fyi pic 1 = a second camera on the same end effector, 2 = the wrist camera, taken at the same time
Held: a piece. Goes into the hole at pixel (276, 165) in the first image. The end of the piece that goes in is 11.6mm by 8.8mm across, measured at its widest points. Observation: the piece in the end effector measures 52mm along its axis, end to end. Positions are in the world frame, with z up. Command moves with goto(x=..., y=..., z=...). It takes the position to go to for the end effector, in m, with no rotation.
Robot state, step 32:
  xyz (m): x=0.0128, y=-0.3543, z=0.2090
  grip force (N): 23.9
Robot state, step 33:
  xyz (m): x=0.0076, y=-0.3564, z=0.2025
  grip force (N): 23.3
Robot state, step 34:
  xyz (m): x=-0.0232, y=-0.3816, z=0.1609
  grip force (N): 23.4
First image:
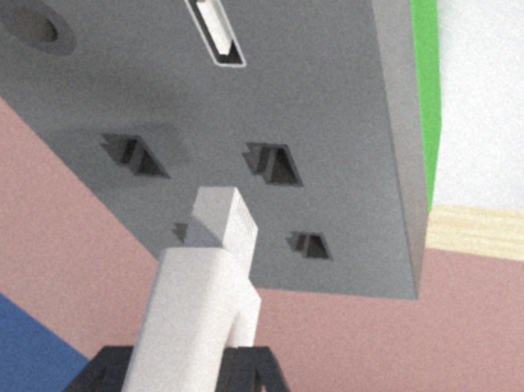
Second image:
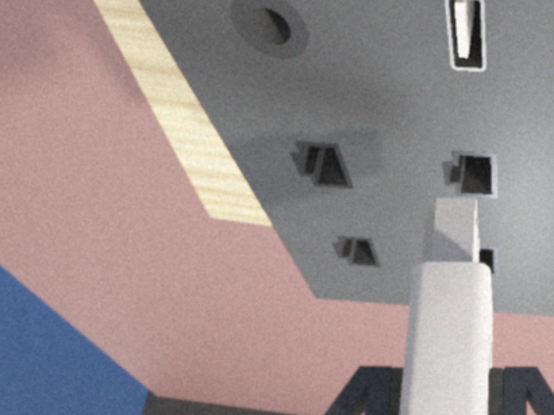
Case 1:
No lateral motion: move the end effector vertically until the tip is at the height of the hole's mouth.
goto(x=-0.0232, y=-0.3816, z=0.1395)
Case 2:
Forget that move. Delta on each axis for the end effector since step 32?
x=-0.0360, y=-0.0273, z=-0.0481
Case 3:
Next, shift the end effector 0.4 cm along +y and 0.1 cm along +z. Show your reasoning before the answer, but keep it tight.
Now at x=-0.0232, y=-0.3816, z=0.1609
Move by x=0.0000, y=0.0040, z=0.0010
x: -0.0232 + 0.0000 = -0.0232
y: -0.3816 + 0.0040 = -0.3776
z: 0.1609 + 0.0010 = 0.1619
So: goto(x=-0.0232, y=-0.3776, z=0.1619)
